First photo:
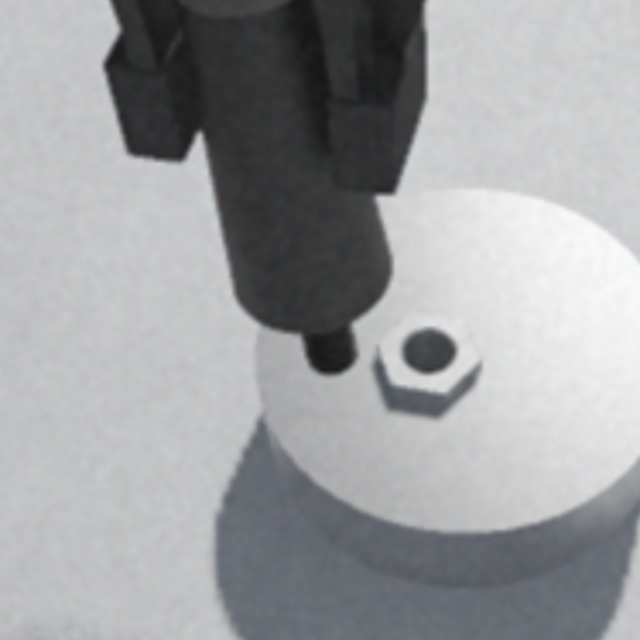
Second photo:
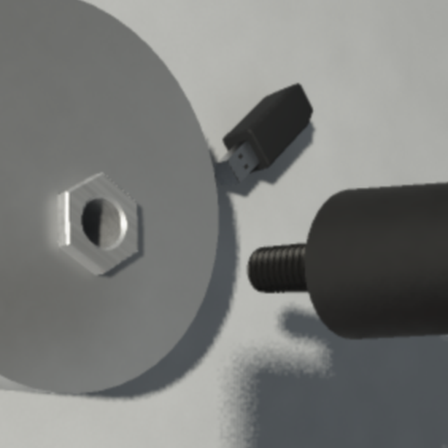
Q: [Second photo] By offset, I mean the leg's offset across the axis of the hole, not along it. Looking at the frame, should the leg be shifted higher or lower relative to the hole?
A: Higher
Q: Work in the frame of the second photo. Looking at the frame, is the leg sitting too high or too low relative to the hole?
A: Too low
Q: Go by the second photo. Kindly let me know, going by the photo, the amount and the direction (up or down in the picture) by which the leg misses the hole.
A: Down, 17.1 mm
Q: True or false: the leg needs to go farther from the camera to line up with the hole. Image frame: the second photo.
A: False
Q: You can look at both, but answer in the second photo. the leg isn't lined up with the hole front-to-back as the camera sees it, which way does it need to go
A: forward, toward the camera
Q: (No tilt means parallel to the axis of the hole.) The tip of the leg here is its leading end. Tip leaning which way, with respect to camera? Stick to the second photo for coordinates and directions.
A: Away from the camera.
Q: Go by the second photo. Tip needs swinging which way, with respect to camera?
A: Toward the camera.
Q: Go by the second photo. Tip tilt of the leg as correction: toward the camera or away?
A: As correction, the tip should be tilted 3° toward the camera.
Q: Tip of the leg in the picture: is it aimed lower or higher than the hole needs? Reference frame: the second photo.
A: higher
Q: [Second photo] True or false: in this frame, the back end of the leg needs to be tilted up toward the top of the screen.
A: True
